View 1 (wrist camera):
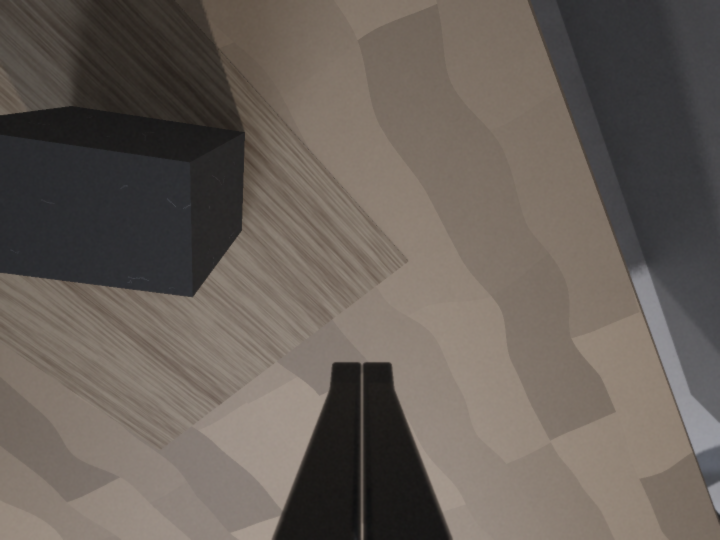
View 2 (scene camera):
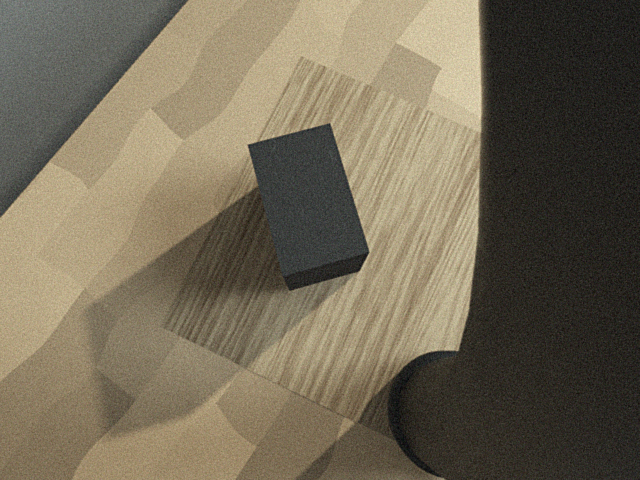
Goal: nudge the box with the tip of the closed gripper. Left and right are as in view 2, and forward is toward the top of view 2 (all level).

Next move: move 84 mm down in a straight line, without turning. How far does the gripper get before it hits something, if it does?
All the way
